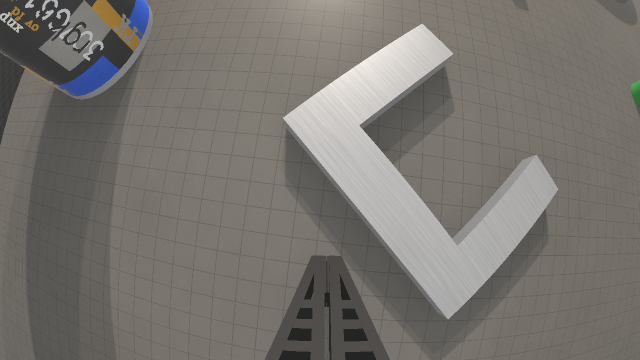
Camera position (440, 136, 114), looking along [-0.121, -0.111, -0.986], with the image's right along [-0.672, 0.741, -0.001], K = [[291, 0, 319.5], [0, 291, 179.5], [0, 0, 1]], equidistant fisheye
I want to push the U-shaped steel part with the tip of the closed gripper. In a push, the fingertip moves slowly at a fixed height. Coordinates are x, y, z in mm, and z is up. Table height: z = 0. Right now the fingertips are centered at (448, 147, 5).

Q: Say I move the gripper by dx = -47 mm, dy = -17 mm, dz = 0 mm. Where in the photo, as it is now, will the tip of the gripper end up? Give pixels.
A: (373, 141)

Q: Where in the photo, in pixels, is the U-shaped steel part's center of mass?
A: (425, 170)

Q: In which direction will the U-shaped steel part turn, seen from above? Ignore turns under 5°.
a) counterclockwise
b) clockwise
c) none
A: b

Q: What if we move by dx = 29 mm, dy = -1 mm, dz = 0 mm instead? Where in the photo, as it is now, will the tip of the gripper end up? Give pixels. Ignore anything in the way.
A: (273, 314)

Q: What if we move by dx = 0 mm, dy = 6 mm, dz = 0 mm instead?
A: (339, 274)

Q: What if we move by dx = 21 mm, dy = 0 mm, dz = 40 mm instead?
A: (273, 340)

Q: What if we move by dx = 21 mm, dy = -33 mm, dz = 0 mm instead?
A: (226, 241)
